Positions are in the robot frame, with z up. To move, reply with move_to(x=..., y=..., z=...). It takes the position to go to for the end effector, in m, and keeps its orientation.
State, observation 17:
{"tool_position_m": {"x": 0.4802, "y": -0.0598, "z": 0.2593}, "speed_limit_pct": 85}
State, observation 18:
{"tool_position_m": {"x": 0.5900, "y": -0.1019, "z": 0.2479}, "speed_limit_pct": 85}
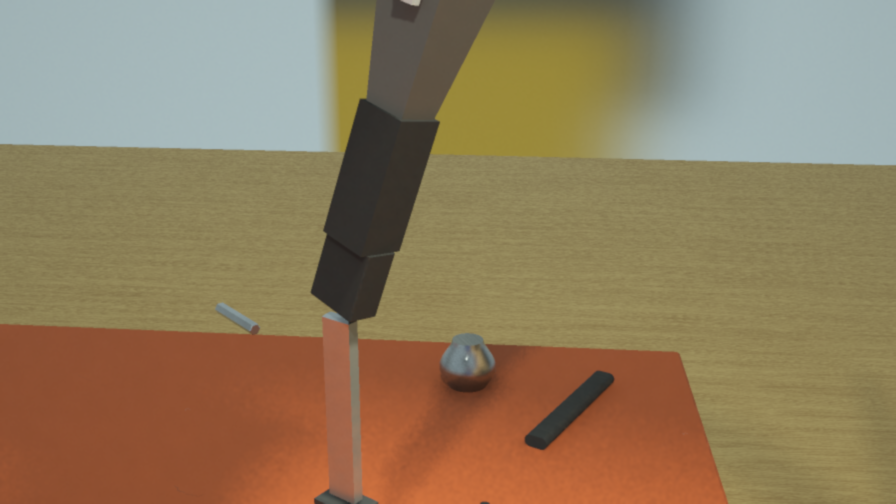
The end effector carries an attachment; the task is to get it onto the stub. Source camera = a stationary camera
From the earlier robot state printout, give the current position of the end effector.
{"x": 0.5900, "y": -0.1019, "z": 0.2479}
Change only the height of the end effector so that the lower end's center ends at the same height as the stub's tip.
move_to(x=0.5900, y=-0.1019, z=0.2439)
